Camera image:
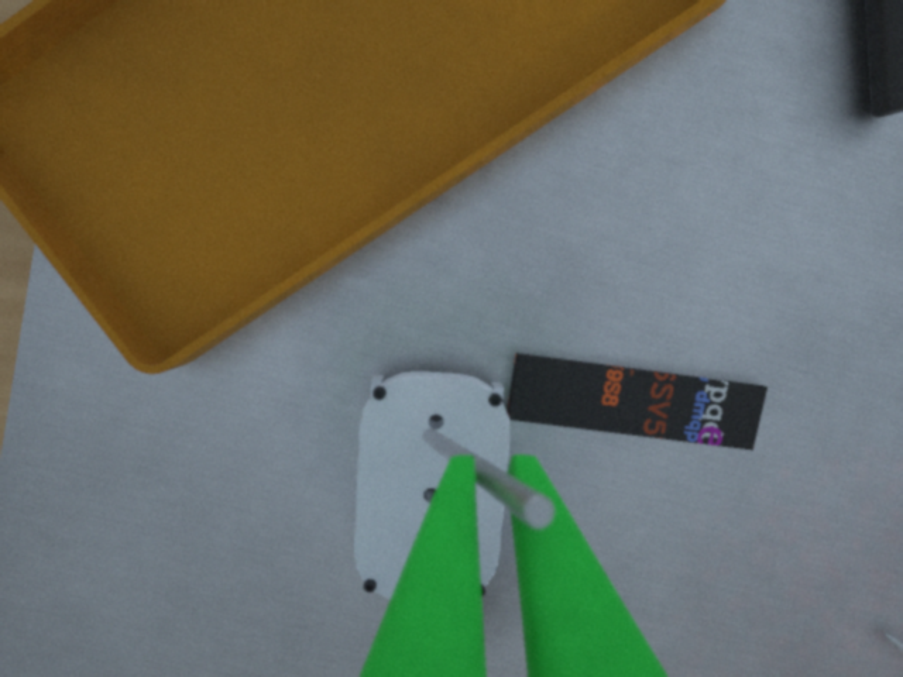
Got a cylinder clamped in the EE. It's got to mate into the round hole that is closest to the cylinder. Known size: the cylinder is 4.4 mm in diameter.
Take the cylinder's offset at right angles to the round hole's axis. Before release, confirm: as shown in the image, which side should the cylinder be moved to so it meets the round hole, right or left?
Right

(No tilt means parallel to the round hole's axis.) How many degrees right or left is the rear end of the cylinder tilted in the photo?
12.9° right.

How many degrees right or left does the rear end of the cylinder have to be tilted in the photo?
12.9° left.

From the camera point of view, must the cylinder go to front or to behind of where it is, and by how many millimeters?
To front, 1.8 mm

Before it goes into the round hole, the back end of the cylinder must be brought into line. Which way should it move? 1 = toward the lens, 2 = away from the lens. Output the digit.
2

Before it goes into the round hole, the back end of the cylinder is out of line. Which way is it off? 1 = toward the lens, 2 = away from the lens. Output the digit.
1

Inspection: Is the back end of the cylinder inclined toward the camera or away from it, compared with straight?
The back end is inclined 11.5° toward the camera.
